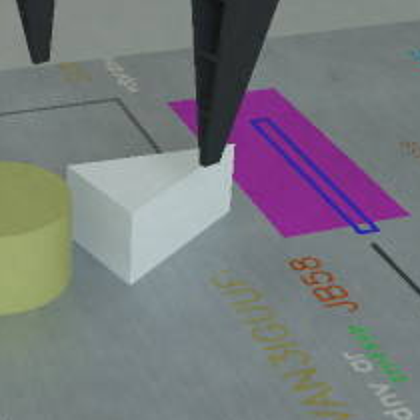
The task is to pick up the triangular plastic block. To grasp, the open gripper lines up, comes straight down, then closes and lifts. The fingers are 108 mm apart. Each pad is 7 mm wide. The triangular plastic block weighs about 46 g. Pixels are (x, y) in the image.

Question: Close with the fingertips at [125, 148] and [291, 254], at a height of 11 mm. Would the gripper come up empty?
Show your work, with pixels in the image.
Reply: Way in: clear.
The fingers overlap it by 21 mm from their tips.
Width at the pads: 13 mm
Once gripped, the pads press on it about 20° from head-on.
Weight: about 46 g
Center of mass: [144, 208], 30 mm horizontally from the middle of where it's gripped
The pads can hold that.
Answer: No.
